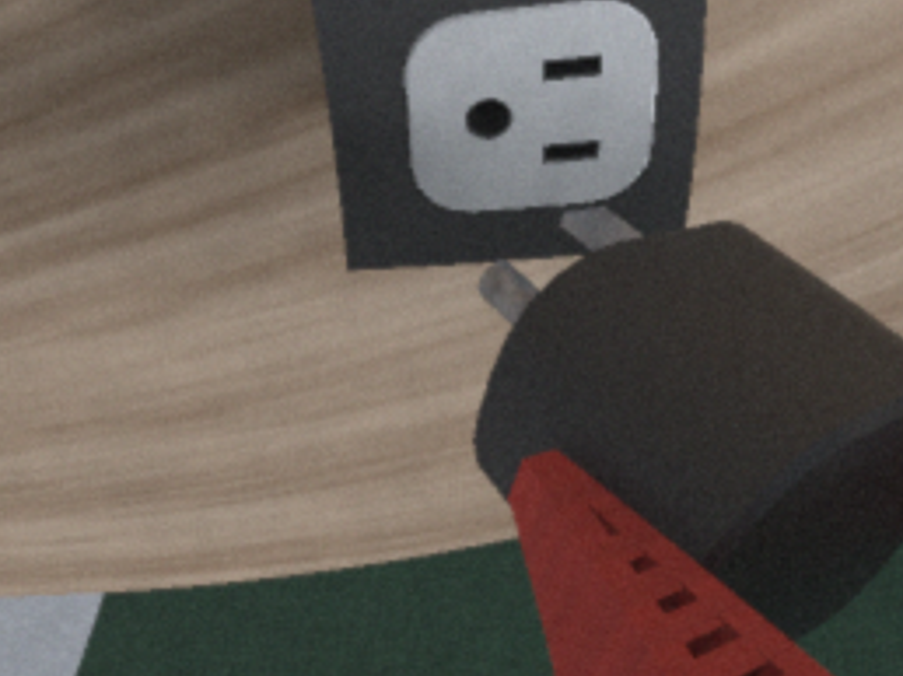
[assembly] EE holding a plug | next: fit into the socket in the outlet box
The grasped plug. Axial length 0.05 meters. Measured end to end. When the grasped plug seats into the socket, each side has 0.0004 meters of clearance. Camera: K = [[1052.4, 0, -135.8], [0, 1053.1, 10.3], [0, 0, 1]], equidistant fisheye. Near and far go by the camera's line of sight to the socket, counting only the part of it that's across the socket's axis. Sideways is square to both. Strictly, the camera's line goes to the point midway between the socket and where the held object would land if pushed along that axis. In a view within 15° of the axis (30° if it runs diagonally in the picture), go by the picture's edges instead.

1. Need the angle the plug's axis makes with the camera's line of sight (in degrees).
49.1 degrees
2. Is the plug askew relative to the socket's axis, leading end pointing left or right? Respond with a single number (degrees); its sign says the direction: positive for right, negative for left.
-31.0
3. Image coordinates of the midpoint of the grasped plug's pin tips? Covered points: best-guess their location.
[534, 270]
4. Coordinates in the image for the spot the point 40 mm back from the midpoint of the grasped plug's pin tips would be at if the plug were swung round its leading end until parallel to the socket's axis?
[544, 585]
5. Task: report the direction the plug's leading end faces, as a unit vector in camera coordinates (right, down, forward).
[-0.04, -0.28, 0.96]
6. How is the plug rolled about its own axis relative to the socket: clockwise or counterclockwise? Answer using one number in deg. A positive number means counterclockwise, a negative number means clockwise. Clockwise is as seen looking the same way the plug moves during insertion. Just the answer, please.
-17.4
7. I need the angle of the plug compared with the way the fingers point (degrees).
0.0 degrees
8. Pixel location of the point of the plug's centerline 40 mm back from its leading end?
[763, 484]
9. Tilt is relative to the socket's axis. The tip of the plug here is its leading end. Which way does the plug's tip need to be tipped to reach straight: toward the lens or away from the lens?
Toward the lens, by 3.6°.
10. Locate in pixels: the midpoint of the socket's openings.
[533, 115]
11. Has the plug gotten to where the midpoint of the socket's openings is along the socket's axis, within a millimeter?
No
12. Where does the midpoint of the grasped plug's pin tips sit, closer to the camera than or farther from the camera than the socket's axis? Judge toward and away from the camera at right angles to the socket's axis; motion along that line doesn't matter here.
Farther
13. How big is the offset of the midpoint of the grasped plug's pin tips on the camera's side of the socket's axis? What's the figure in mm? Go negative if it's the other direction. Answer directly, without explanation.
-5.2
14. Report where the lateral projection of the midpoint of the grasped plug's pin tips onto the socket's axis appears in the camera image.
[550, 233]
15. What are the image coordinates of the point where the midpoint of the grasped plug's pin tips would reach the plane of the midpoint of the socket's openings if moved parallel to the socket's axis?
[520, 151]
